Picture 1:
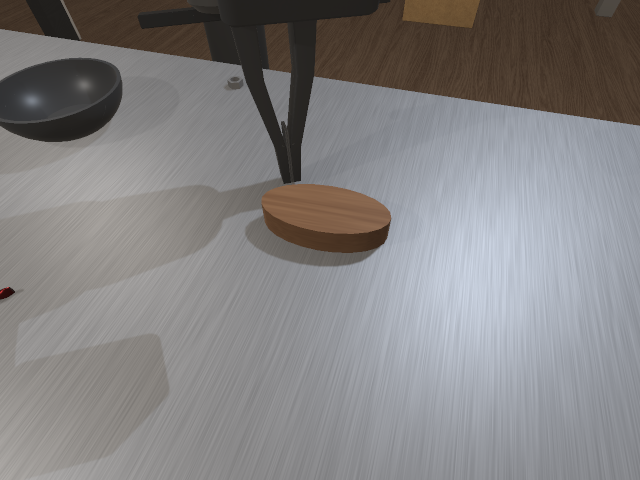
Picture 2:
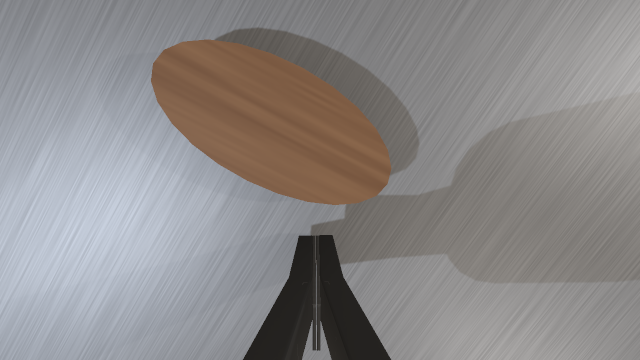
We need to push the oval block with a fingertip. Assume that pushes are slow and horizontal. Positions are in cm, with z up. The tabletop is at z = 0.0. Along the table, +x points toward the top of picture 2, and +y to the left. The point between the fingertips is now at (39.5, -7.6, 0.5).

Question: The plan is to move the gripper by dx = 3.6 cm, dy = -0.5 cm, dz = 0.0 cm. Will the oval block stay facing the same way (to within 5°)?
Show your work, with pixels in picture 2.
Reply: The push goes from (315, 254) to (330, 159).
In picture 2, it goes mostly up.
The center of mass is at (277, 124).
The push's line passes right of the center of mass.
Pushing up, right of the center of mass, turns it counterclockwise.
Answer: No

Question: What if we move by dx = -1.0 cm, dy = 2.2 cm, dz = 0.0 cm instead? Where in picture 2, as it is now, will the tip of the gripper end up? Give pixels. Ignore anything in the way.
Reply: (258, 278)
